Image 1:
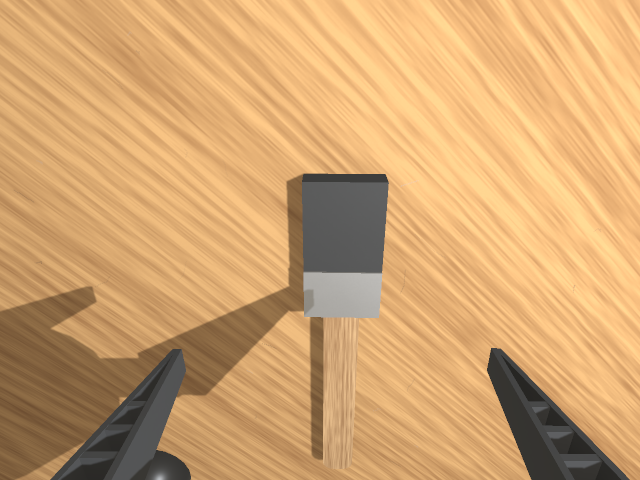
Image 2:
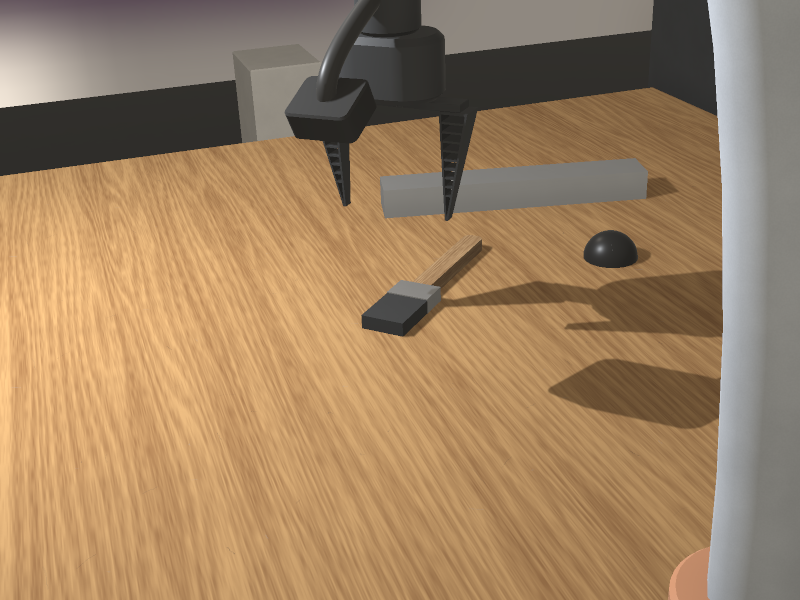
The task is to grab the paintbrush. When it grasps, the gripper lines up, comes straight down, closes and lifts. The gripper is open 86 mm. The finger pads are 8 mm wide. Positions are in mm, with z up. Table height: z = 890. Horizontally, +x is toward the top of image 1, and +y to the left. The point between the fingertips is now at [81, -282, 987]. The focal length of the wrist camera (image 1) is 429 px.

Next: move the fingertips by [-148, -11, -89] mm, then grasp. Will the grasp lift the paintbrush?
Yes.

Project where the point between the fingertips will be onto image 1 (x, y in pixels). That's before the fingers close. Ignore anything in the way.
[347, 446]

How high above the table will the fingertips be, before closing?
8 mm

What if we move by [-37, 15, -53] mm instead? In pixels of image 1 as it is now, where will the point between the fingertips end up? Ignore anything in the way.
[298, 341]

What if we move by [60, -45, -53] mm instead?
[472, 109]

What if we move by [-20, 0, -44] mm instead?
[333, 322]

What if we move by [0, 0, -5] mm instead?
[334, 347]

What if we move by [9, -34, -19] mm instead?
[445, 297]

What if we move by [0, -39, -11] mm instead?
[463, 336]

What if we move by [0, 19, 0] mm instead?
[266, 358]

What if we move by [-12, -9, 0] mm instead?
[364, 391]
